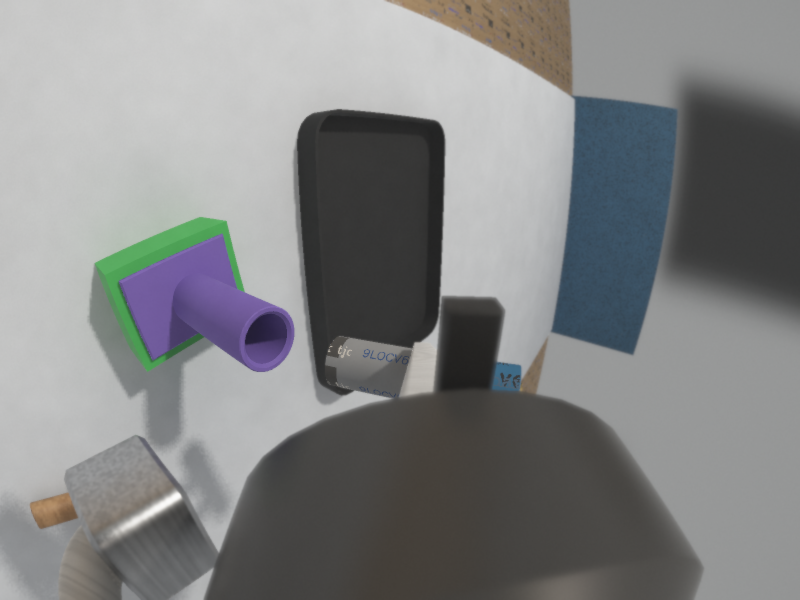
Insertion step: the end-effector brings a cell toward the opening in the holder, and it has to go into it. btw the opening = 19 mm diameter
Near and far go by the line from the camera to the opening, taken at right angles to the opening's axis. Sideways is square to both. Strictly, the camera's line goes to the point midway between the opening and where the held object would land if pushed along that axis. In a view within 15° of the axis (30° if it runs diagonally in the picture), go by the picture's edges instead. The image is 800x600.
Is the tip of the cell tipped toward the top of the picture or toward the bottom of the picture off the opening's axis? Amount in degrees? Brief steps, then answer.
Tip at (335, 360)
50 mm back along its center line: (473, 385)
If it were straight, that would be at (457, 413)
The difference has a component of 34.7 px toward the top of the picture
At about 3.15 px/mm, that's 34.7 / 3.15 = 11.0 mm
Its back end leans asin(11.0 / 50) = 13° that way, so its tip points toward the bottom of the picture
So: down, 13 degrees
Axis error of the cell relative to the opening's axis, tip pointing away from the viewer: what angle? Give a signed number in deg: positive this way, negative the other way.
-15
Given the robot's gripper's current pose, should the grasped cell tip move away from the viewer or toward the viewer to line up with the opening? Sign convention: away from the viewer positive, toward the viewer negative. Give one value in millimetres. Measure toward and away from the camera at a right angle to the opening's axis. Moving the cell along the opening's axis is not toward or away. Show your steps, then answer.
Tip at (335, 360), opening at (268, 340)
Gap along the axis ≈ 17.2 mm
Pushed straight in, it lands at (304, 345)
Its miss has a component of 34.6 px away from the viewer
Scale that way ≈ 1.92 px/mm
Offset = 34.6 / 1.92 = 18.0 mm
So: -18.0
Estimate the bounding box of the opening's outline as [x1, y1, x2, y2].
[246, 314, 289, 364]
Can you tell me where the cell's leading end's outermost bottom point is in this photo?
(329, 384)
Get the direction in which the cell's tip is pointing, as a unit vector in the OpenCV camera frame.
[-0.96, -0.13, 0.25]
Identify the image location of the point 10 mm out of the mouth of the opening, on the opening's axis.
(285, 349)
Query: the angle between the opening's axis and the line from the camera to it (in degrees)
41 degrees
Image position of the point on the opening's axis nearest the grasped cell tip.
(299, 356)
